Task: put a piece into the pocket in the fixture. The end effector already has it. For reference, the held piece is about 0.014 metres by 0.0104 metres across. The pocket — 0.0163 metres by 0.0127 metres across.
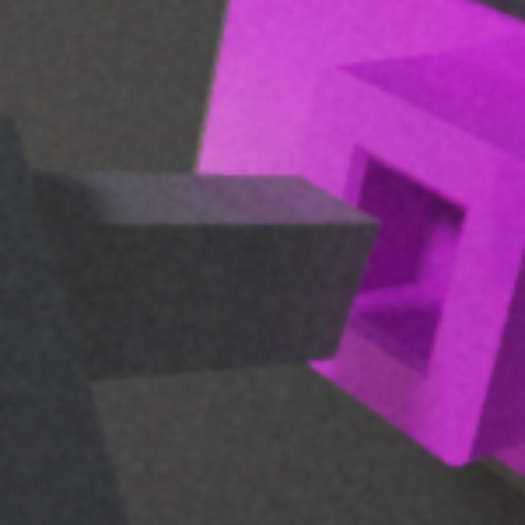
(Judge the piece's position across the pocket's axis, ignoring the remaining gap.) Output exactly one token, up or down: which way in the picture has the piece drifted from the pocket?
up
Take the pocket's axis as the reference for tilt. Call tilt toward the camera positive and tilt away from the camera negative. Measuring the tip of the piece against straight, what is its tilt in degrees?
-5.5°
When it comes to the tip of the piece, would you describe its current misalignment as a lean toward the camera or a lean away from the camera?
Away
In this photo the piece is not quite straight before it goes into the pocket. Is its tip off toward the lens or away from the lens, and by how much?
Away from the lens, 5.5°
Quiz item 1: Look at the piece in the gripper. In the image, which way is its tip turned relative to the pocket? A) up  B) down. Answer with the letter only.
B
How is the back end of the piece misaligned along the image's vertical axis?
Tilted up
